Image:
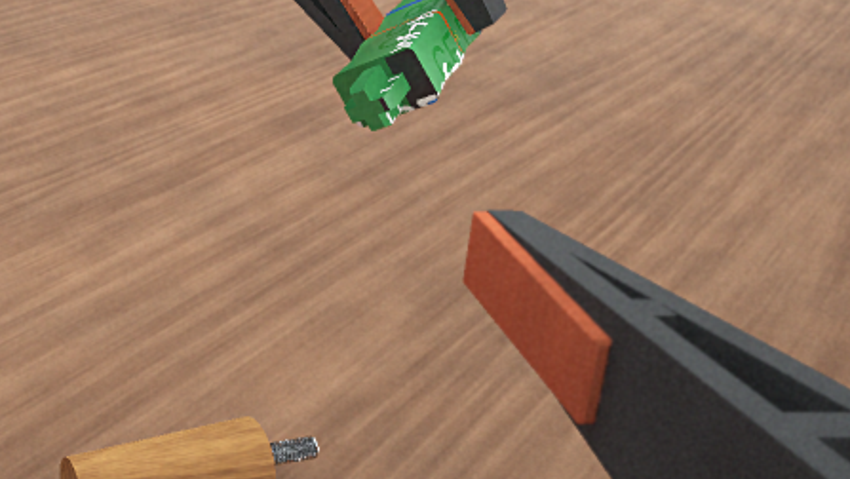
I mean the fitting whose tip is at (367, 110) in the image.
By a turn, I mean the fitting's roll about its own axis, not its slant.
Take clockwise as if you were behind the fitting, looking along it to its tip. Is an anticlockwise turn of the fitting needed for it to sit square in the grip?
No
